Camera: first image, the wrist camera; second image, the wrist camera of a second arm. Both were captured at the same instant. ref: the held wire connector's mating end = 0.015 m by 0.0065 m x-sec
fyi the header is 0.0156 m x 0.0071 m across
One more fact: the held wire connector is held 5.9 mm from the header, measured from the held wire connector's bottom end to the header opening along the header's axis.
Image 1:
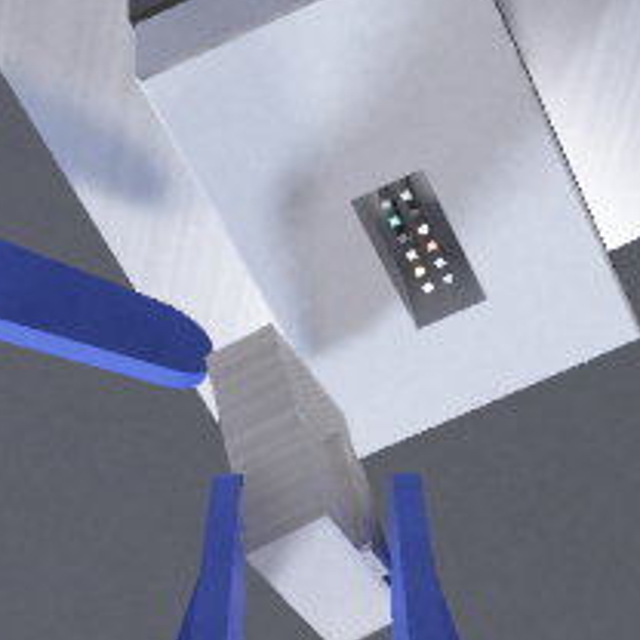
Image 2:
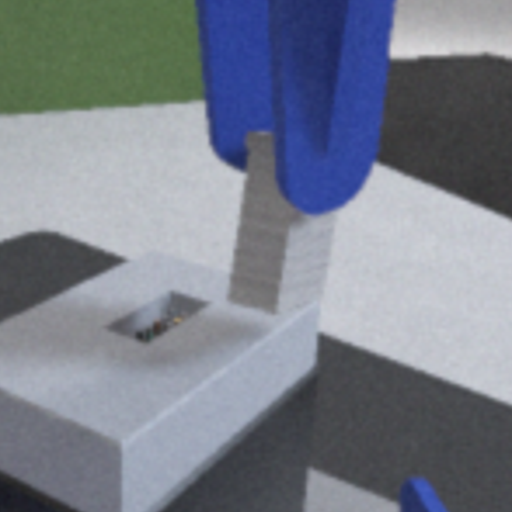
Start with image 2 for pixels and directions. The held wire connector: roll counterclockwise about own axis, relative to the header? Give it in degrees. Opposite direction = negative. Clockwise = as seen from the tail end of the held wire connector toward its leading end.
3

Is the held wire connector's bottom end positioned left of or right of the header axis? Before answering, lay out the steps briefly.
Leading end at (276, 301), header at (159, 315)
Gap along the axis ≈ 5.9 mm
Pushed straight in, it lands at (273, 343)
Its miss has a component of 115.5 px right
Scale that way ≈ 7.66 px/mm
Offset = 115.5 / 7.66 = 15.1 mm
Answer: right

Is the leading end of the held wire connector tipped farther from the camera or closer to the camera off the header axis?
closer

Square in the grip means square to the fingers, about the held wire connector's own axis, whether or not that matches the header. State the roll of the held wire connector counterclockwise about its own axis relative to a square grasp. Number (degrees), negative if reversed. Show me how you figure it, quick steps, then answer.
Across its leading end, its midline runs from (253, 295) to (300, 307)
Square in the fingers, that would run from (260, 294) to (294, 308)
So it's rolled about 25° counterclockwise
Answer: 25

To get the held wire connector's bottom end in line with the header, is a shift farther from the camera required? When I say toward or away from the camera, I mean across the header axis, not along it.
yes

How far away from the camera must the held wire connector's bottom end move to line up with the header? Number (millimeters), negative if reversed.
6.0

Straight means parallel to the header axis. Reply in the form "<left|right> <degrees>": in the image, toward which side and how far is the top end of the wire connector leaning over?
right 5

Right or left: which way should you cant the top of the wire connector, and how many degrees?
Left, 5 degrees
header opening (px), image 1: (420, 251)
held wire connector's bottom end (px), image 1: (275, 383)
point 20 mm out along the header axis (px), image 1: (461, 391)
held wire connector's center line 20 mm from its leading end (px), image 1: (328, 578)
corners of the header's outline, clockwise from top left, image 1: (349, 201), (422, 168), (487, 299), (417, 330)
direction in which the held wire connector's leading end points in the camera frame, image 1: [-0.23, -0.57, 0.79]
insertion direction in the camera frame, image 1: [-0.11, -0.41, 0.91]
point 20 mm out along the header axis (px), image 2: (163, 174)
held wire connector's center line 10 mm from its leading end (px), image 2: (288, 223)
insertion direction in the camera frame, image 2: [-0.03, 0.94, 0.34]
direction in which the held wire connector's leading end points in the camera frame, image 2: [-0.13, 0.98, 0.14]
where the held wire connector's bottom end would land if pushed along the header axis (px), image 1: (270, 342)

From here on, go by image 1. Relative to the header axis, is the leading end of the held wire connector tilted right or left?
left
